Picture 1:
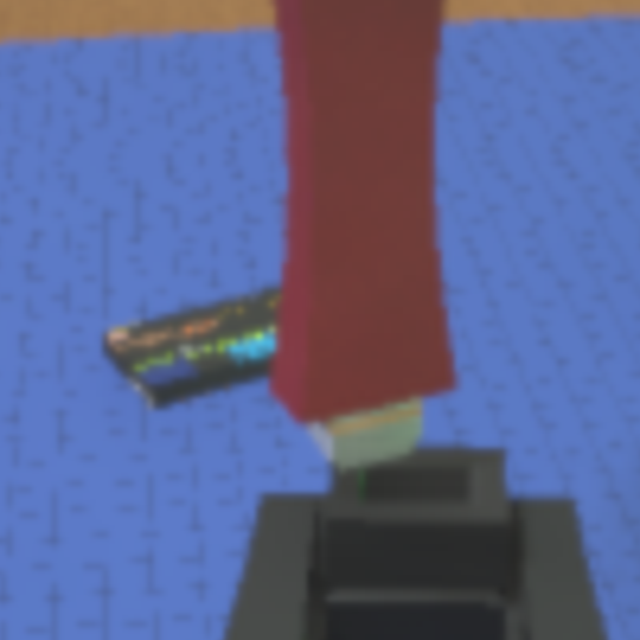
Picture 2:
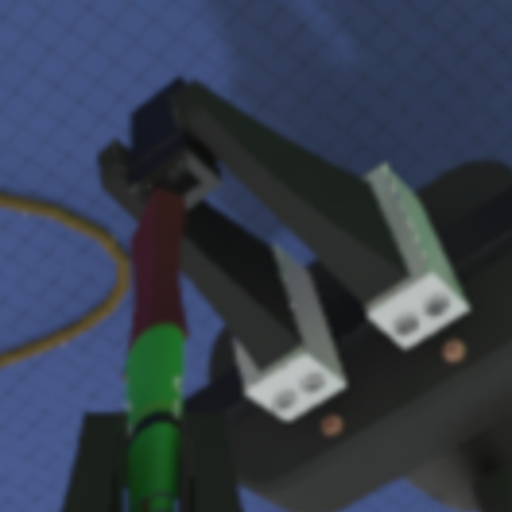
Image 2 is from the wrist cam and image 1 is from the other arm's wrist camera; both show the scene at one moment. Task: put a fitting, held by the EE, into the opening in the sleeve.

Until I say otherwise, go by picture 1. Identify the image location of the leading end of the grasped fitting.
(364, 452)
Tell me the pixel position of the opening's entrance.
(417, 482)
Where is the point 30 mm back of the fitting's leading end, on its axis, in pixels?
(360, 77)
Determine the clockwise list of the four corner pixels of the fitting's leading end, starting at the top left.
(321, 450), (389, 434), (408, 453), (339, 470)
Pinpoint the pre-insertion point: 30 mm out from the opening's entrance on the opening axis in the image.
(423, 118)
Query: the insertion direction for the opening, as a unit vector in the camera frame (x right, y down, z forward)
[-0.02, 0.89, 0.46]
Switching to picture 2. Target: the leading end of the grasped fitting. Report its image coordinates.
(158, 205)
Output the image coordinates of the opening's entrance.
(175, 186)
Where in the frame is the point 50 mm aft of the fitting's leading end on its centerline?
(154, 383)
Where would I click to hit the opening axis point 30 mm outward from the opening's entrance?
(181, 283)
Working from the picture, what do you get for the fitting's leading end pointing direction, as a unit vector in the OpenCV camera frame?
[-0.03, -0.62, 0.79]
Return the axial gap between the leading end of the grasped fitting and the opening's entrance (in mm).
2.5 mm
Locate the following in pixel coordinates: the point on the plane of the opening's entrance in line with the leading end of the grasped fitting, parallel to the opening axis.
(158, 197)
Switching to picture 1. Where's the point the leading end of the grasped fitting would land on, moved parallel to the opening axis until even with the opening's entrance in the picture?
(364, 479)
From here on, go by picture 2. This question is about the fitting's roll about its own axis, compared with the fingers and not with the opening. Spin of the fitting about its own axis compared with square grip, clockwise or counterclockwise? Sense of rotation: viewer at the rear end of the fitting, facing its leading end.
Clockwise
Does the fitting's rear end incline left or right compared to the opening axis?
Left
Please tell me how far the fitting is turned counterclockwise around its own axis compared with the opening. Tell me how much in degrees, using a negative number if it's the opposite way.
27.0
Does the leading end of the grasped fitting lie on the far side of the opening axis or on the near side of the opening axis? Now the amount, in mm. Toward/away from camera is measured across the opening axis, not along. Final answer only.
Far side, 2.4 mm
